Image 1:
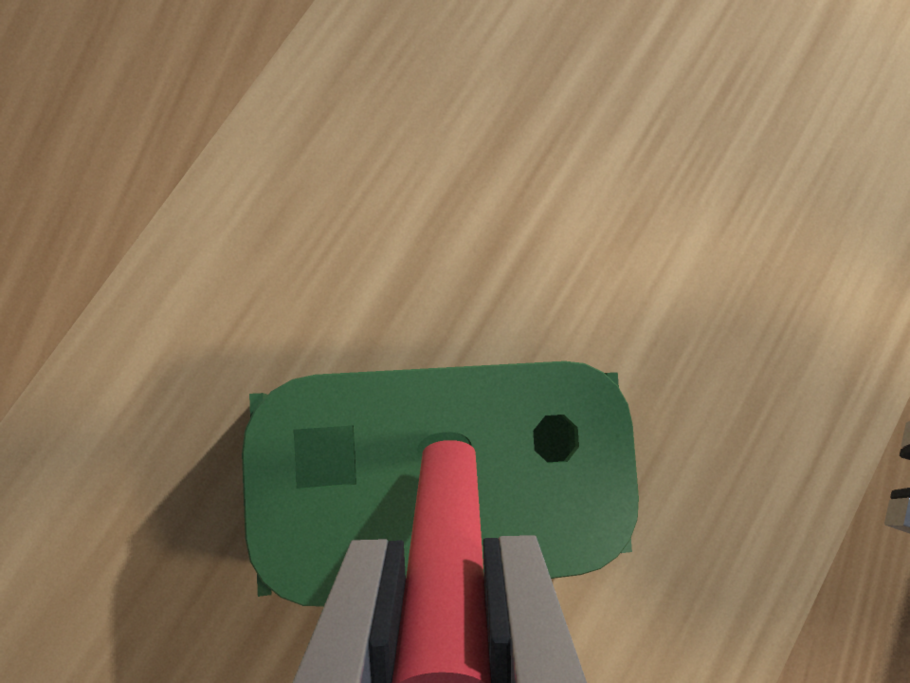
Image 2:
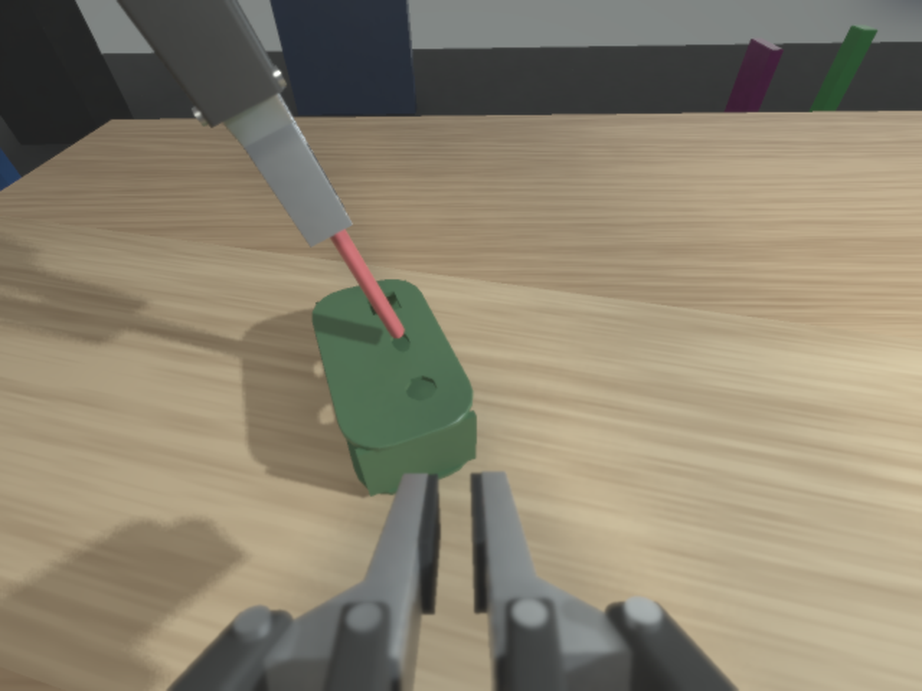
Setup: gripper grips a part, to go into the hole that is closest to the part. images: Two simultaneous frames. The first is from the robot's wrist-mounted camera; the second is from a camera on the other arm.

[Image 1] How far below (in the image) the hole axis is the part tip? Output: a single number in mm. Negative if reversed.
0.9
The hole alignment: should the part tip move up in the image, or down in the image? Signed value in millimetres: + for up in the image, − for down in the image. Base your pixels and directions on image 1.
0.9
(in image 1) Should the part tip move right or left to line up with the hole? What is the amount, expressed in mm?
right, 0.3 mm
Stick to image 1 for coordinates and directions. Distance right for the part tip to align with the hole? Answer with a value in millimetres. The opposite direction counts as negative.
0.3
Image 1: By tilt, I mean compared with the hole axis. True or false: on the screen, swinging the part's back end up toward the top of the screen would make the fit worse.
False
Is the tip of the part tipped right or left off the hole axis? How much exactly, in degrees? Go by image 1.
right, 12°
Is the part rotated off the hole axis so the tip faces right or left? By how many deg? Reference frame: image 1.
right, 12°
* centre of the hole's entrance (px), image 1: [444, 447]
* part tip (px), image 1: [448, 453]
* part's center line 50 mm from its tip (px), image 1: [445, 572]
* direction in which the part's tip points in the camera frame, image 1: [0.01, -0.22, 0.98]
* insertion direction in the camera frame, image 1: [-0.21, 0.08, 0.97]
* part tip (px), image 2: [396, 330]
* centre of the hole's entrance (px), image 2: [400, 341]
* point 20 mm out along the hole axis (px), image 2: [395, 305]
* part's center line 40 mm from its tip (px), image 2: [347, 250]
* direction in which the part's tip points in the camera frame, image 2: [0.37, 0.72, 0.58]
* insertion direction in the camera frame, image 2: [0.02, 0.71, 0.71]
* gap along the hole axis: 6.3 mm
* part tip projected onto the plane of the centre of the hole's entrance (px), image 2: [398, 341]
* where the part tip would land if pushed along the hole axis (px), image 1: [443, 451]
